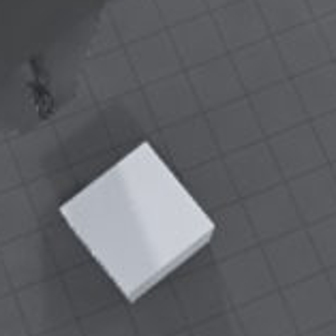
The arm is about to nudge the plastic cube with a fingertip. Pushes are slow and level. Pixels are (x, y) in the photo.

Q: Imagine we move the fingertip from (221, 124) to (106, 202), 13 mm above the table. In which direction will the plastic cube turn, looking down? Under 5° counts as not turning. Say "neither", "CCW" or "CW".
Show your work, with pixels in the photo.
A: In the photo, it goes mostly left.
The center of mass is at (138, 225).
The push's line passes above the center of mass.
Pushing left, above the center of mass, turns it counterclockwise.
Answer: CCW
